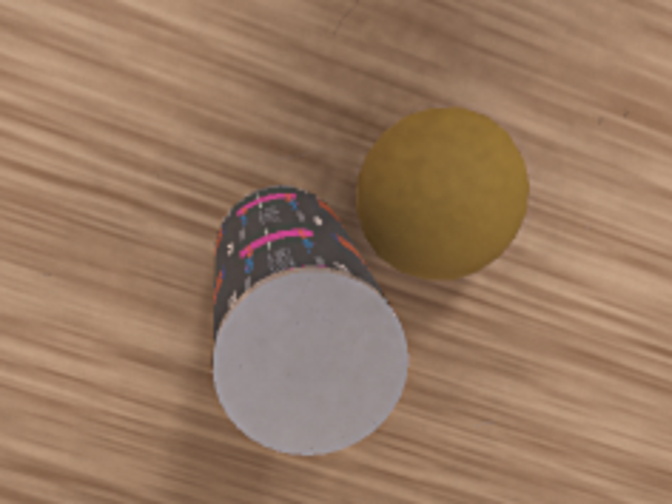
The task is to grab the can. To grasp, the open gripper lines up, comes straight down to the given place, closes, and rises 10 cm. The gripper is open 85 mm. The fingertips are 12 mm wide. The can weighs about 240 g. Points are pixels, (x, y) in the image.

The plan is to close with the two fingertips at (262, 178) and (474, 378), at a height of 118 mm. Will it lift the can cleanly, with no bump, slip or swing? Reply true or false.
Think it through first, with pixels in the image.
Way in: clear.
The fingers overlap it by 16 mm from their tips.
They only catch its edge, so the first finger pushes it aside.
Answer: false
